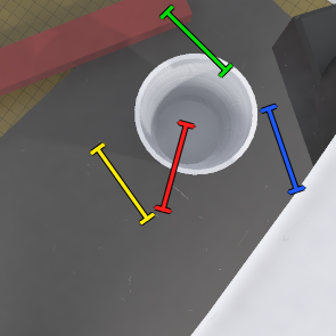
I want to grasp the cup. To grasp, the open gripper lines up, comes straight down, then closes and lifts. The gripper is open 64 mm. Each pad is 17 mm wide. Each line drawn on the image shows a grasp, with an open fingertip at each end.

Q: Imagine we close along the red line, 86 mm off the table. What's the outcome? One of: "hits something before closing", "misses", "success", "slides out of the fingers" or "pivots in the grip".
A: success
